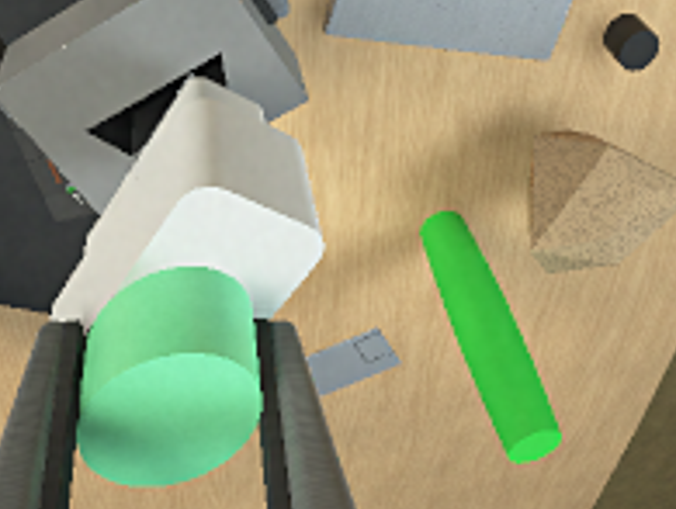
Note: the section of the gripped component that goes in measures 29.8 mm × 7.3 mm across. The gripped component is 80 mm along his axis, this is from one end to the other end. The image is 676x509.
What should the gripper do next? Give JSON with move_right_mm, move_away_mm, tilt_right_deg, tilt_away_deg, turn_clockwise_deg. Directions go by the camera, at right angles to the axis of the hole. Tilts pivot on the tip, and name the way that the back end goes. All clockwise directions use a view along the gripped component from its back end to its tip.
{"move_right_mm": -1.4, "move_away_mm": -1.8, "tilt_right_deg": 1, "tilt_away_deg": 1, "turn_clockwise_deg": 27}
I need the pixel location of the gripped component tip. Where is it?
(171, 131)
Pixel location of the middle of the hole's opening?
(165, 111)
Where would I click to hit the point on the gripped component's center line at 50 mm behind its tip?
(168, 287)
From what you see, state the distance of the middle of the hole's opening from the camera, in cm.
18.8 cm
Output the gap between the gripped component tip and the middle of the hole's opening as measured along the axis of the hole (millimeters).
5.5 mm
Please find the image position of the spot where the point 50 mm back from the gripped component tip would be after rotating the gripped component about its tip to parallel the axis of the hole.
(173, 292)
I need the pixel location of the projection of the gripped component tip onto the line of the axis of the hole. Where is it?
(165, 124)
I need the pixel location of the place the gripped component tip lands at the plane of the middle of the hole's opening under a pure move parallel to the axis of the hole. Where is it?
(171, 118)
